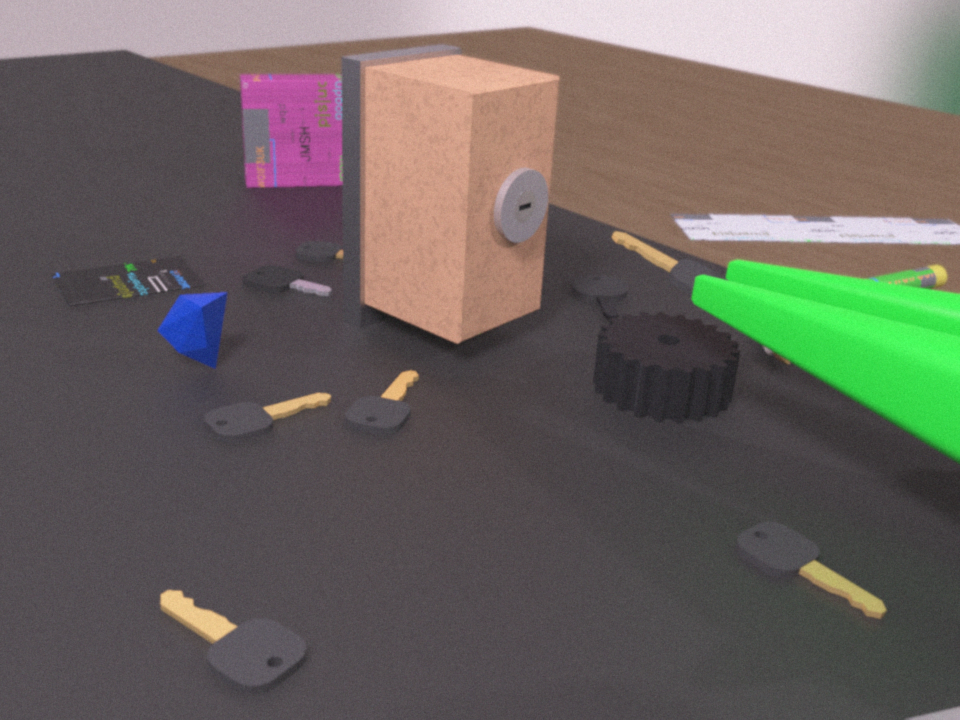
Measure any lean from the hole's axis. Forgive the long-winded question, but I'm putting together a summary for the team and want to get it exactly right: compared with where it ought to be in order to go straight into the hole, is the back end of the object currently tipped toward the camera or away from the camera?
Away

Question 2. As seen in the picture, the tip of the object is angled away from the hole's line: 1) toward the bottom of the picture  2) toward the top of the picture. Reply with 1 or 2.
2

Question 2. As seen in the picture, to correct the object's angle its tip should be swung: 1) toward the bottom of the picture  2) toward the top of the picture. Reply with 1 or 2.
1
